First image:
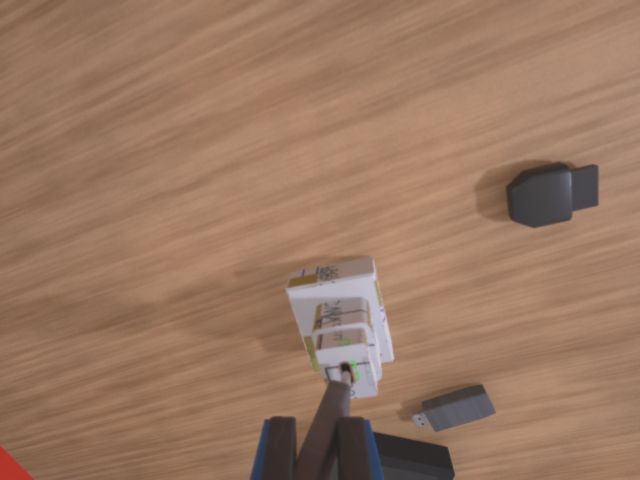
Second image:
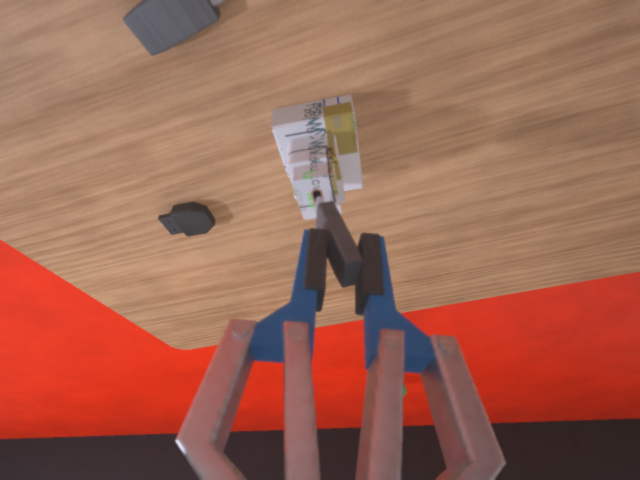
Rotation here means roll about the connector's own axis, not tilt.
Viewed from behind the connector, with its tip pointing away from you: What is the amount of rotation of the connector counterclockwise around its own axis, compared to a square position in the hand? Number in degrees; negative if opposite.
1
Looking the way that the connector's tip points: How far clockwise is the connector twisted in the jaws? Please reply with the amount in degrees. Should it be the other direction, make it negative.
-1
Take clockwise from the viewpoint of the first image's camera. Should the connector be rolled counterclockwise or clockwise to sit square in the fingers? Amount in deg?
clockwise, 1 degree
